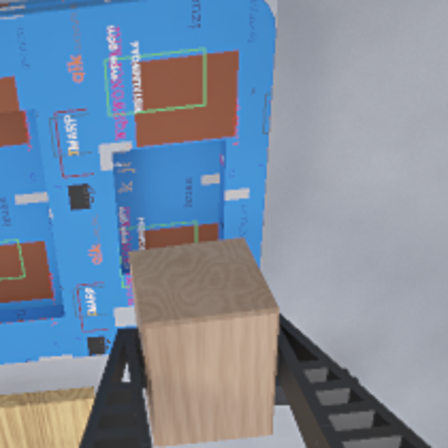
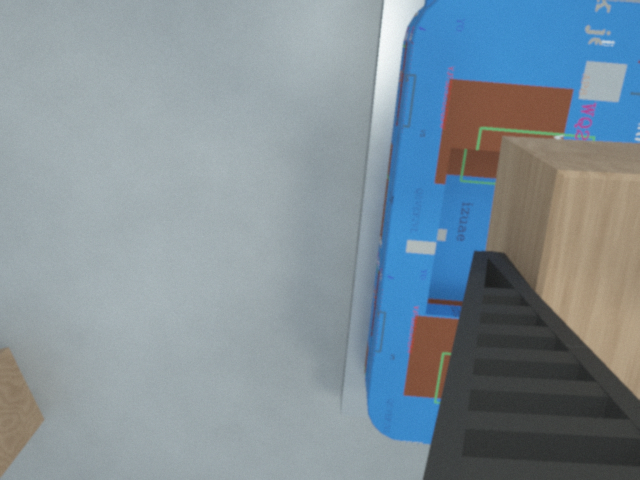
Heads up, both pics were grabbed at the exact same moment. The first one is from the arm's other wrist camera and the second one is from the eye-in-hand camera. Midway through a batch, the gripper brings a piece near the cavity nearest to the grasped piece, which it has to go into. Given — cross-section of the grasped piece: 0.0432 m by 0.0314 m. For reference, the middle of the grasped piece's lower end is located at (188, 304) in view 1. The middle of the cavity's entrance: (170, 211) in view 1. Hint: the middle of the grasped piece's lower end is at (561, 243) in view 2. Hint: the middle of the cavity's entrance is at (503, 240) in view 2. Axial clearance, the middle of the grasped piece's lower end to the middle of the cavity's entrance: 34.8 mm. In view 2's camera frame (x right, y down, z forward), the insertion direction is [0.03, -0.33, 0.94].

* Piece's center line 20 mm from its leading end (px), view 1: (202, 351)
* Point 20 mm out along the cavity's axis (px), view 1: (181, 243)
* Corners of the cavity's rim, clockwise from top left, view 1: (111, 151), (226, 139), (222, 264), (121, 274)
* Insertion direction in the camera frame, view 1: [-0.01, -0.52, 0.85]
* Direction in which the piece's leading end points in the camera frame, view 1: [-0.01, -0.52, 0.85]
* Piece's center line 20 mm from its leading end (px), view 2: (602, 281)
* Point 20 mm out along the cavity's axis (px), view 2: (525, 268)
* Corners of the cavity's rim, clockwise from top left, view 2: (450, 147), (589, 159), (551, 324), (425, 314)
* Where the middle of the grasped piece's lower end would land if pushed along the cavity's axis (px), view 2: (514, 199)
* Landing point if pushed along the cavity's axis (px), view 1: (169, 241)

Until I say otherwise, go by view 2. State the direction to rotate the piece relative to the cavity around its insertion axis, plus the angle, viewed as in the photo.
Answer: clockwise, 2°

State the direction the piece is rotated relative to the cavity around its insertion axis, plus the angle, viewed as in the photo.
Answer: counterclockwise, 2°

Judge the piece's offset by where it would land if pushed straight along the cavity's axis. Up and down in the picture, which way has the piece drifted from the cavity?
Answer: Up

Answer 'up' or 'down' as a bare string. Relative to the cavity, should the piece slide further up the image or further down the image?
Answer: down

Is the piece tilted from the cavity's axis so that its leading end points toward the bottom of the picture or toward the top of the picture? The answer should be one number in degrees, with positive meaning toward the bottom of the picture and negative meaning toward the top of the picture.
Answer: 0

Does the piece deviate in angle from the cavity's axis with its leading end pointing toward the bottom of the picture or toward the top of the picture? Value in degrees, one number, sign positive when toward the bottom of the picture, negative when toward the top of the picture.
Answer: 0

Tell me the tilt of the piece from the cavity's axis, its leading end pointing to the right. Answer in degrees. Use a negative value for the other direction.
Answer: 0

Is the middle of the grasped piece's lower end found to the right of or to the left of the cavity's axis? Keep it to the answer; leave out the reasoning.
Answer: Right

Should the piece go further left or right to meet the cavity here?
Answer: left

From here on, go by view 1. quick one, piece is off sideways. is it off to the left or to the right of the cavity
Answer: to the left

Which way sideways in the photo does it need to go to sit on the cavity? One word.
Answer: right
